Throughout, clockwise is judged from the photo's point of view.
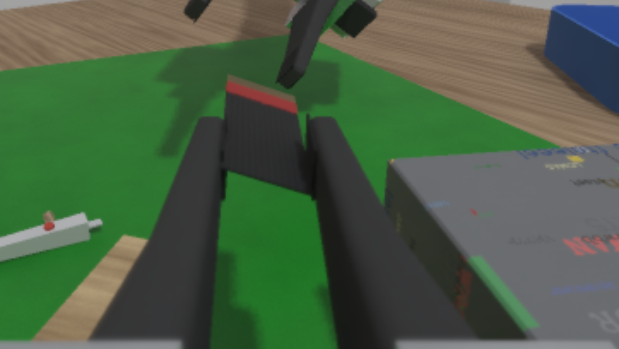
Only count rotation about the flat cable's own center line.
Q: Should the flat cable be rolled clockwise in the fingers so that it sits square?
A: No

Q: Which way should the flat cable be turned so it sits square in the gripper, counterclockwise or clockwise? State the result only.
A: Counterclockwise

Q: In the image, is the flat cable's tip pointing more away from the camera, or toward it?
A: Away
